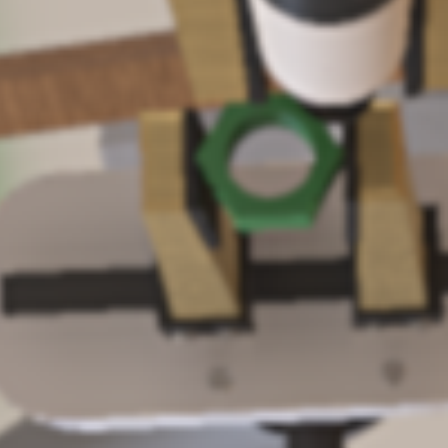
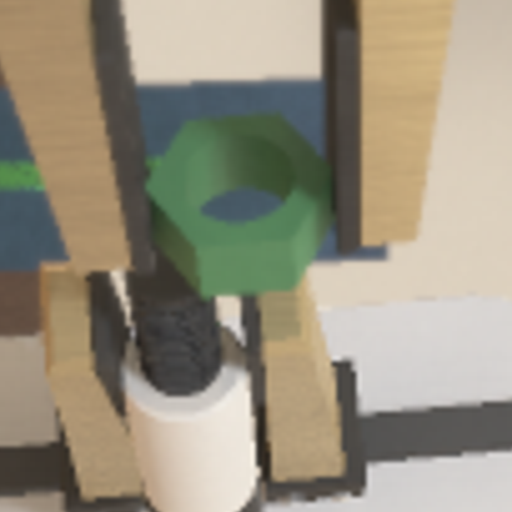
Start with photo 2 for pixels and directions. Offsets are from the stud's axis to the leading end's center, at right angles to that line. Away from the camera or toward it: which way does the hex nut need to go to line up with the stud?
away
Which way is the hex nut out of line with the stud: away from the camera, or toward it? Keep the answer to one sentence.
It is out of line toward the camera.
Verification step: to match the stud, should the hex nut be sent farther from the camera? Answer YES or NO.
YES
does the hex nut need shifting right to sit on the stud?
no
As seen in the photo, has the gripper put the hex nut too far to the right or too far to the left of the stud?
It has put it too far to the right.
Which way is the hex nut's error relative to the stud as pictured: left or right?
Right
